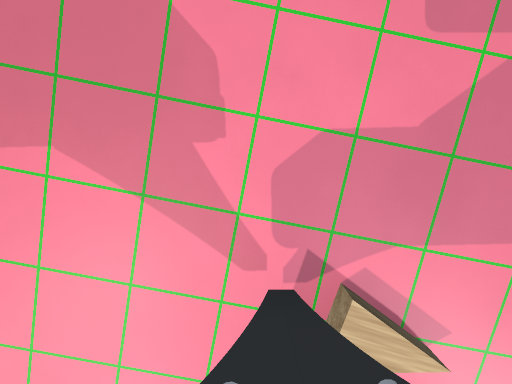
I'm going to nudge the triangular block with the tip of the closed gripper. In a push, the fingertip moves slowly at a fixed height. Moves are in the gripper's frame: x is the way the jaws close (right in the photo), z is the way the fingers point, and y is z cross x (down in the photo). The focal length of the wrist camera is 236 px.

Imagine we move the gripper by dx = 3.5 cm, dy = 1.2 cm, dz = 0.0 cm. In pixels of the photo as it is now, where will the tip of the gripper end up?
[351, 317]

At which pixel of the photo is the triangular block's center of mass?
[368, 337]

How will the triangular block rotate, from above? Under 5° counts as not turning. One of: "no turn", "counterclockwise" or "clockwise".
clockwise

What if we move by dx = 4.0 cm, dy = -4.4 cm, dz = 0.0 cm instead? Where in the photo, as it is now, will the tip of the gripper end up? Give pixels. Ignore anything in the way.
[366, 206]
